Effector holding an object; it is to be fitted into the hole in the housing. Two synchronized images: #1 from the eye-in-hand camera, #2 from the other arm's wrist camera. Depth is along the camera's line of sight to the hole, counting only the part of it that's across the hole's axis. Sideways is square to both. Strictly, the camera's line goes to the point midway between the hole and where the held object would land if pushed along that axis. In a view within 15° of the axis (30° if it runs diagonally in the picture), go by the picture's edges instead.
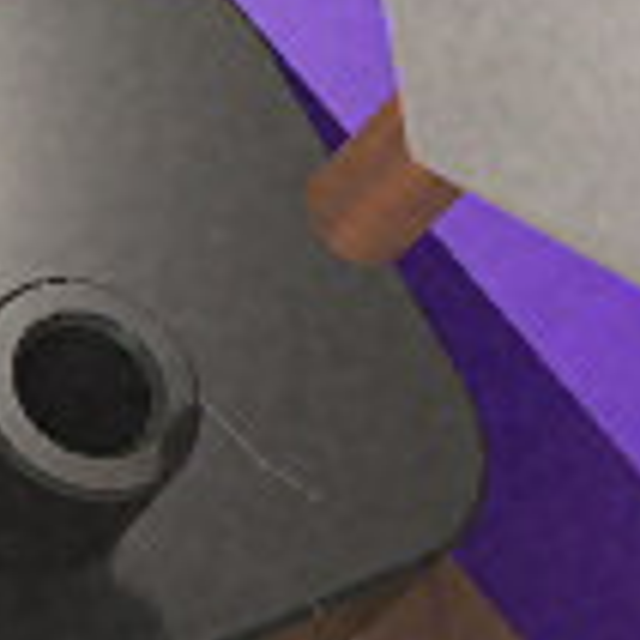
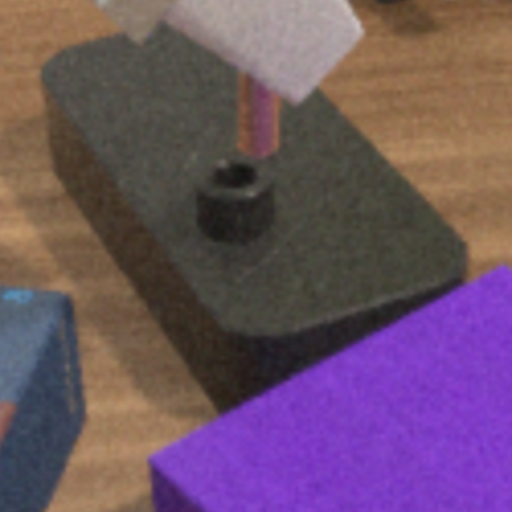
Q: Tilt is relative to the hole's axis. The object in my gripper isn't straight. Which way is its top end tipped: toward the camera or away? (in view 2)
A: Toward the camera.
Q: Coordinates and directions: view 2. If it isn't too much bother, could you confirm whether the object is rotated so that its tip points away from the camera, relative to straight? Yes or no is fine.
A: Yes
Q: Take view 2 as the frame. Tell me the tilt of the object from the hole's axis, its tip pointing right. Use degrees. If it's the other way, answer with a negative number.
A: -3.4
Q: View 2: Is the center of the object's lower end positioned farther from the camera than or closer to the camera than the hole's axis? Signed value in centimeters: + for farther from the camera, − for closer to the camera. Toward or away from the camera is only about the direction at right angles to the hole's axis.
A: -0.84
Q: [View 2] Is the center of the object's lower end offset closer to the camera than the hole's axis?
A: yes
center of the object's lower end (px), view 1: (346, 225)
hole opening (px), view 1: (90, 383)
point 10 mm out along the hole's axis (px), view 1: (183, 270)
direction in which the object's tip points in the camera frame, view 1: [-0.56, 0.59, 0.58]
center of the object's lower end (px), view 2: (258, 148)
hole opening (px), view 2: (234, 173)
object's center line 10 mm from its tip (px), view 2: (260, 88)
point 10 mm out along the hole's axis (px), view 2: (230, 112)
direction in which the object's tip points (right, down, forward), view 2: [0.06, 0.69, 0.72]
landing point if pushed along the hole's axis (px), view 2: (260, 208)
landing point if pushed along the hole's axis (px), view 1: (253, 332)
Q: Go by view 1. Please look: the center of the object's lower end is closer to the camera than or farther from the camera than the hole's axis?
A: farther
